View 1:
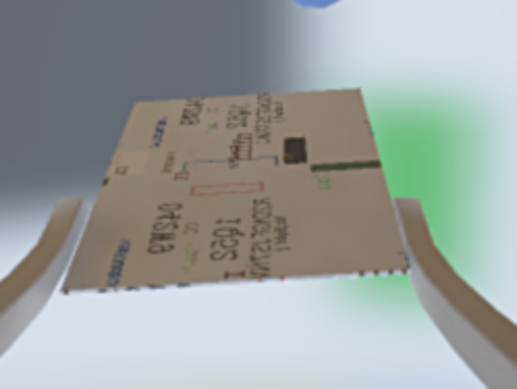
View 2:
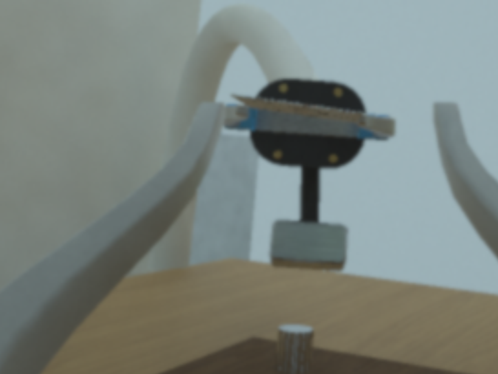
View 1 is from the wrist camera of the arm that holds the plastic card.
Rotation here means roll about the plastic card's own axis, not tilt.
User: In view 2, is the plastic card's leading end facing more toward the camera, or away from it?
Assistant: Toward
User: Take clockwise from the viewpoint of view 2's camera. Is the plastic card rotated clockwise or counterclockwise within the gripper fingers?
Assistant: Clockwise
